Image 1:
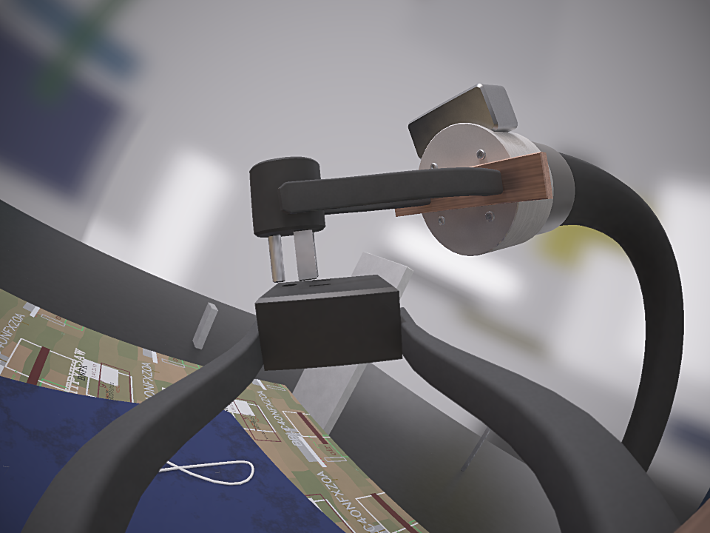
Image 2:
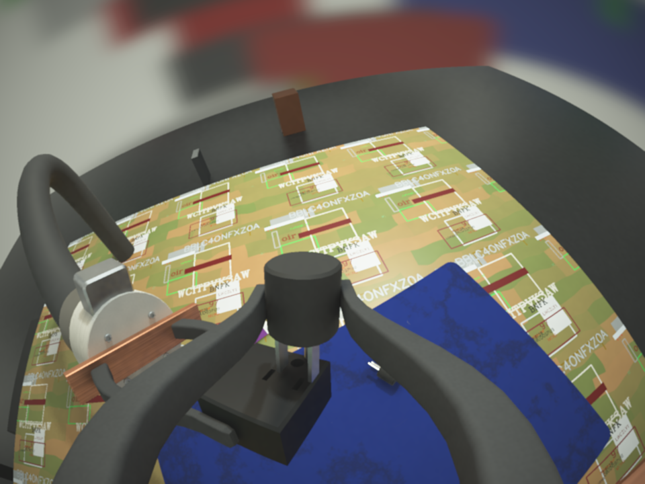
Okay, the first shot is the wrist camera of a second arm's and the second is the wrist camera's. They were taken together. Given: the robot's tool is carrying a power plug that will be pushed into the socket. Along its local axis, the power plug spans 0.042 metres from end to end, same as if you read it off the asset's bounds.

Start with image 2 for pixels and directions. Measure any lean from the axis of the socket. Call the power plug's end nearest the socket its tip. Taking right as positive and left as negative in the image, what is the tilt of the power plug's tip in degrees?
-3.5°

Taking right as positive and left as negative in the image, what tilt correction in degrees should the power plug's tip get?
3.5°

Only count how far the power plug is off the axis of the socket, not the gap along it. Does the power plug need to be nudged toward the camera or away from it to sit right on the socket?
Toward it

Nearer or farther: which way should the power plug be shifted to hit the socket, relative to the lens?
Nearer

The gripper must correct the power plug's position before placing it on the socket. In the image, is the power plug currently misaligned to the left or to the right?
To the right

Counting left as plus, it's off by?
-5.4 mm
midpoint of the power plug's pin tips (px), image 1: (295, 280)
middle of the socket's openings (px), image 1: (305, 283)
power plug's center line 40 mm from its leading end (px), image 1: (284, 171)
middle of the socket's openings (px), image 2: (290, 371)
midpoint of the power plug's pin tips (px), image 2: (303, 365)
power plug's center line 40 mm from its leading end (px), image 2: (303, 267)
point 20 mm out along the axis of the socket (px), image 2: (284, 327)
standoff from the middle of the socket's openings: 1.1 mm
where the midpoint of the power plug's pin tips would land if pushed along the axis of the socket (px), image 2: (304, 367)
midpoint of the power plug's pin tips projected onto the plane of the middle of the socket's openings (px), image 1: (295, 283)
